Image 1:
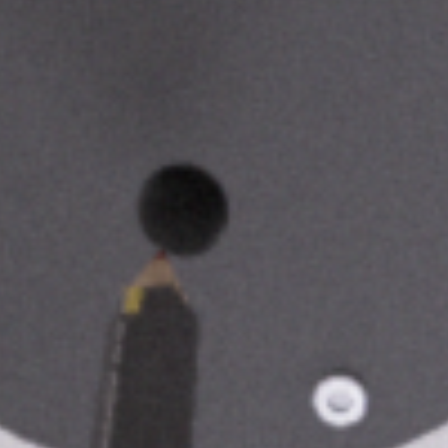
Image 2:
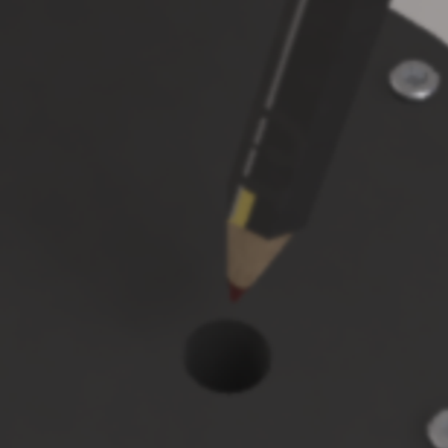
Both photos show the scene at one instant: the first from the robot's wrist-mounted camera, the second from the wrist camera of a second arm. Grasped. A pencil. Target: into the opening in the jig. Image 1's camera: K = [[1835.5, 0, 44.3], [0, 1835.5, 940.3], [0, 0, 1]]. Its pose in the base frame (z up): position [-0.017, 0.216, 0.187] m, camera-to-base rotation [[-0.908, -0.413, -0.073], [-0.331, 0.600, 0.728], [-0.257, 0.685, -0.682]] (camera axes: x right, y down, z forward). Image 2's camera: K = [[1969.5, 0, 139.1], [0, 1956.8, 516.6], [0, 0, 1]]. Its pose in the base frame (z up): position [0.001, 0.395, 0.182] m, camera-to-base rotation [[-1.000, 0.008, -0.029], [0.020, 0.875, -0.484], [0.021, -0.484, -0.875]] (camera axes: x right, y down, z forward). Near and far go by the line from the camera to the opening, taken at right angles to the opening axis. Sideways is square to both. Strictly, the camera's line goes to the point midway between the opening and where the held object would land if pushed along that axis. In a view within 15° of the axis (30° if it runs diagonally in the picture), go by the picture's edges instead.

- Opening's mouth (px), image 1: (182, 210)
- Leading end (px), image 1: (160, 255)
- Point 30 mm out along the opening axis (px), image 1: (104, 369)
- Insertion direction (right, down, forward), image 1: [0.26, -0.69, 0.68]
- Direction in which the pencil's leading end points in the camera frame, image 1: [0.09, -0.70, 0.70]
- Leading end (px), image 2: (233, 299)
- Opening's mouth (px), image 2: (227, 356)
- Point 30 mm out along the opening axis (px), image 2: (249, 151)
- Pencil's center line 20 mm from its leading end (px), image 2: (286, 148)
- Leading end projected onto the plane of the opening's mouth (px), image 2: (227, 356)
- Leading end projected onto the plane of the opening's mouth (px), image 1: (182, 210)

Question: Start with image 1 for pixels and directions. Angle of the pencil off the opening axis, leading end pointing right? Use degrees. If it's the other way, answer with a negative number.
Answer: -9

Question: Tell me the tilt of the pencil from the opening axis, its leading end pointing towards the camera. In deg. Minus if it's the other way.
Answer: -4
